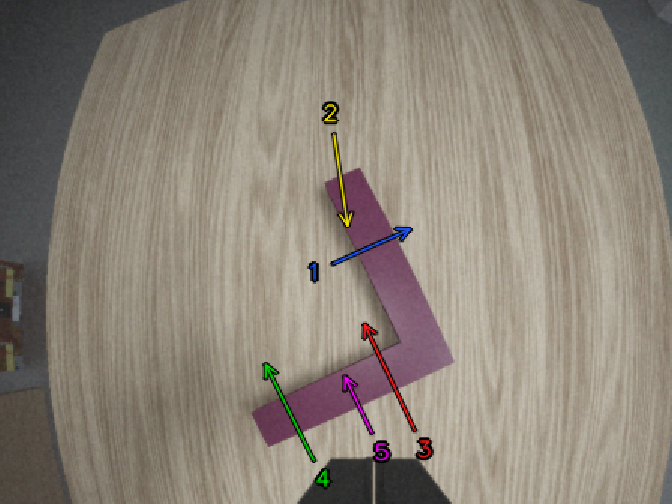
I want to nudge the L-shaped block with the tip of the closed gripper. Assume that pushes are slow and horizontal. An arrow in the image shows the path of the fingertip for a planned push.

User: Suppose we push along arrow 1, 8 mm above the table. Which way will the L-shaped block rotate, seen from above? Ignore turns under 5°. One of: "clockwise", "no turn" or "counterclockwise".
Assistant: clockwise
